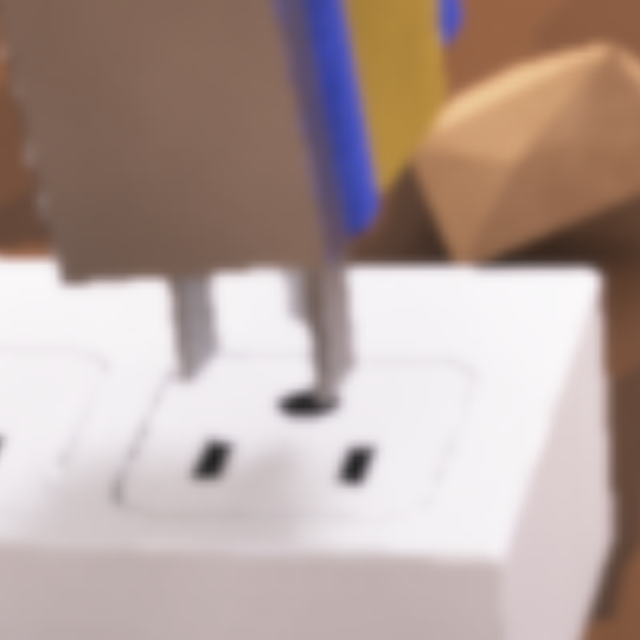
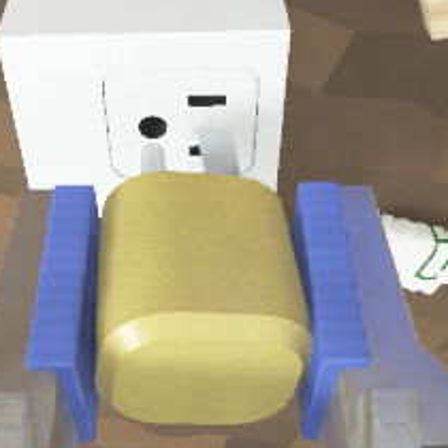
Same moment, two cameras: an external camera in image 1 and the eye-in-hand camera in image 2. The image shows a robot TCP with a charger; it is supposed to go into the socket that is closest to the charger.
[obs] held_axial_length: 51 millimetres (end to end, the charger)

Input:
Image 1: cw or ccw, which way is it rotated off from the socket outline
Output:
cw
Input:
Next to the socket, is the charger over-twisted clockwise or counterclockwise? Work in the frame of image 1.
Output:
clockwise
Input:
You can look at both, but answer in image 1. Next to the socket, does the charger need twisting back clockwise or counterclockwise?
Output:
counterclockwise
